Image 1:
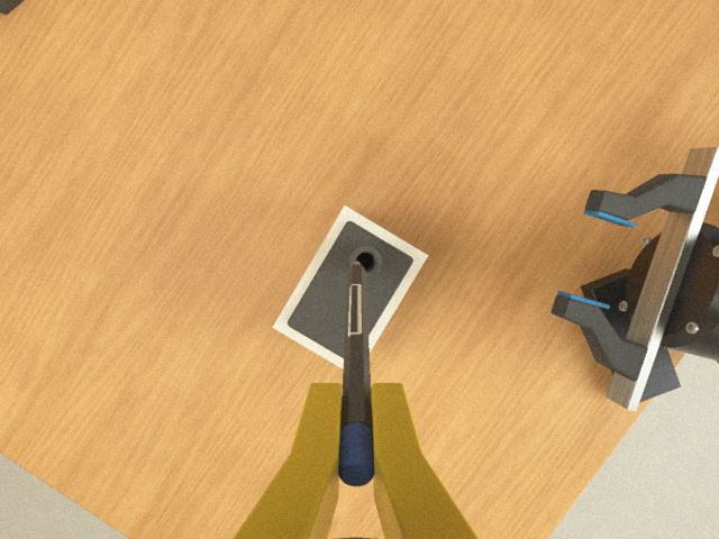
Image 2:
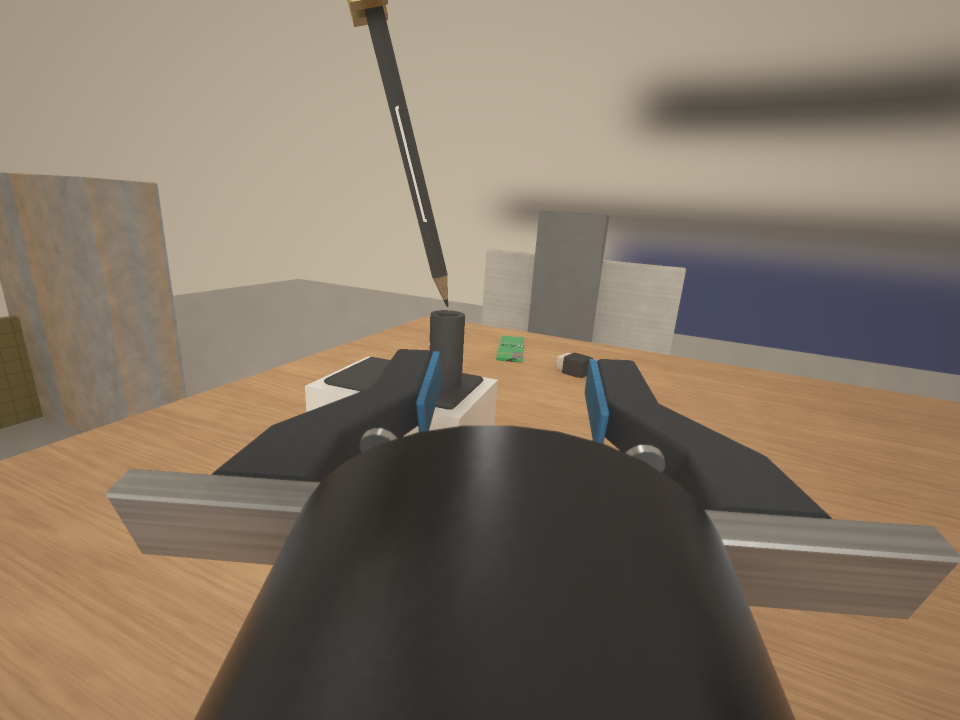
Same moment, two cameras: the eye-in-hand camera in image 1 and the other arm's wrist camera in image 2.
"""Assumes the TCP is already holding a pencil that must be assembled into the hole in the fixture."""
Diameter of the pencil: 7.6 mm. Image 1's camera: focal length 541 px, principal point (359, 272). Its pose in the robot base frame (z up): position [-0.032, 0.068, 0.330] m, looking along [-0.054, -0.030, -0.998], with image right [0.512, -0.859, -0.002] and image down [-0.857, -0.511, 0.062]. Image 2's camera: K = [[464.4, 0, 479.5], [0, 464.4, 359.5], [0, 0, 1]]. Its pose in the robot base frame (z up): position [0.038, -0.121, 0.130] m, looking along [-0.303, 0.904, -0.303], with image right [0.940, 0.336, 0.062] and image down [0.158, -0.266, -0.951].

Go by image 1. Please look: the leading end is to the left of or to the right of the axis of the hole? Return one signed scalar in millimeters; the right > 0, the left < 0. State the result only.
-4
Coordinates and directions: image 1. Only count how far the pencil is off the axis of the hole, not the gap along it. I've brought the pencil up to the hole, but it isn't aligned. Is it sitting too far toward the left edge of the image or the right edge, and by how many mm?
The left edge, 4 mm
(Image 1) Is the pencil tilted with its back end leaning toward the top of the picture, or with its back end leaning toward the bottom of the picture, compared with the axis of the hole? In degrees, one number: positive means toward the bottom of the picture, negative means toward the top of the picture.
16
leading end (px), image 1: (357, 261)
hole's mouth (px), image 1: (365, 261)
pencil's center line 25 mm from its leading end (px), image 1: (356, 281)
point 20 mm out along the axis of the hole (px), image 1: (365, 263)
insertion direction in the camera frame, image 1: [0.00, -0.06, 1.00]
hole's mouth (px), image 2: (447, 313)
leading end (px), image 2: (447, 306)
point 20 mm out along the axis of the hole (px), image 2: (449, 266)
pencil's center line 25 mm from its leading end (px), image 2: (433, 249)
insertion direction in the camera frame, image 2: [-0.06, 0.95, 0.30]
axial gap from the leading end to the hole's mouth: 2 mm
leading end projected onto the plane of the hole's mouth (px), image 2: (447, 311)
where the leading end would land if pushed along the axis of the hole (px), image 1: (357, 261)
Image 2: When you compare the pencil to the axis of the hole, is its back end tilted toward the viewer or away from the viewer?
toward
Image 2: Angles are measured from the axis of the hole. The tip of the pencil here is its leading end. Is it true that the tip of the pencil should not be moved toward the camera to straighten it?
No
